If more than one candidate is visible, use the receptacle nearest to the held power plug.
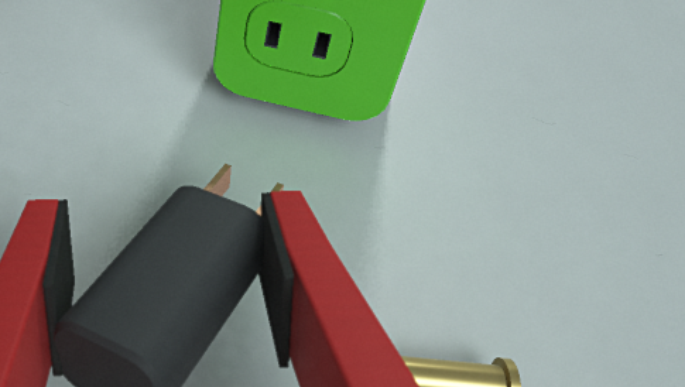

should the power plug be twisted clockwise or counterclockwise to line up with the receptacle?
clockwise
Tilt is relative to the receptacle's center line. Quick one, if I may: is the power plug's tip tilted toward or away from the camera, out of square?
Away
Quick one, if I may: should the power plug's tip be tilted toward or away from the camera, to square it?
Toward
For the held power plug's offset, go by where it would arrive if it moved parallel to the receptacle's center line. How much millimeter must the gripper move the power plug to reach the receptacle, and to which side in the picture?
0.7 mm to the right
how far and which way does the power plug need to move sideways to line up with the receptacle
0.7 mm right
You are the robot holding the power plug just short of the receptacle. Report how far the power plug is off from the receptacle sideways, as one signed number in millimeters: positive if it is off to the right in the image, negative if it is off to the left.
-0.7 mm
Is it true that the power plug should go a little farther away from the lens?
No
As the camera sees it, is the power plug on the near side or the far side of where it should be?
the far side
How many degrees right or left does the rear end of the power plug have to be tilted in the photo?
15° right.
